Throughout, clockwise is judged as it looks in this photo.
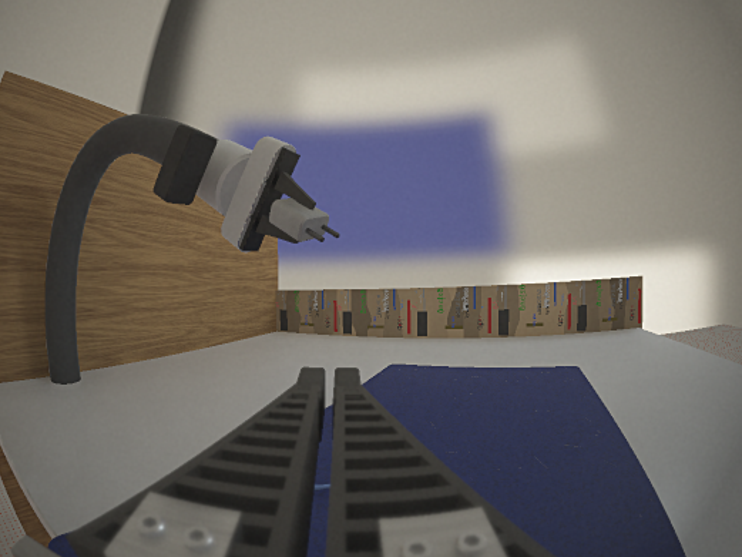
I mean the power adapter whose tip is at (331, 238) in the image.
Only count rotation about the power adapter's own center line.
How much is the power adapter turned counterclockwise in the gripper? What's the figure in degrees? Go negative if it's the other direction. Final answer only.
16.4
